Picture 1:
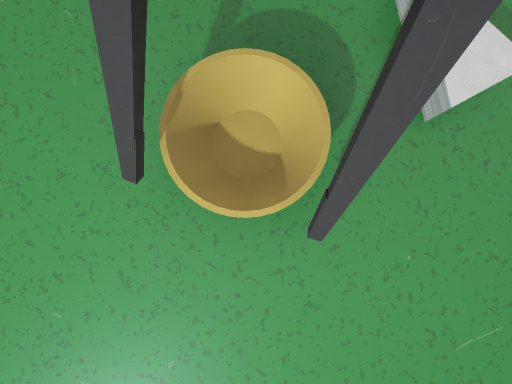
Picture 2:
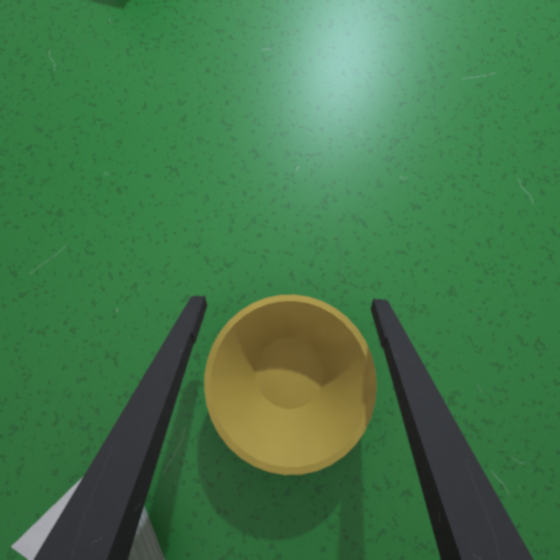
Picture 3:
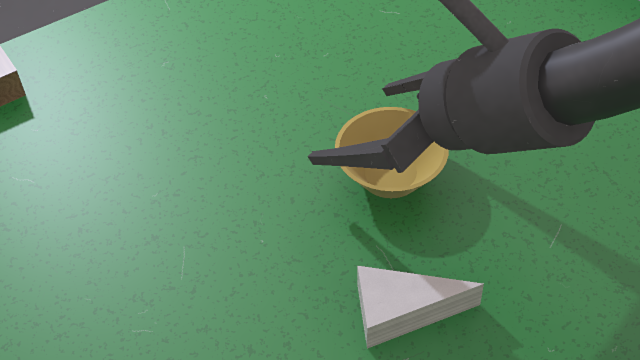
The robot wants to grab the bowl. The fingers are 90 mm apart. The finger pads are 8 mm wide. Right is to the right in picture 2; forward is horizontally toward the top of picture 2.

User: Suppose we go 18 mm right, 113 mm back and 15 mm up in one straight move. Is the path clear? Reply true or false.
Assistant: true
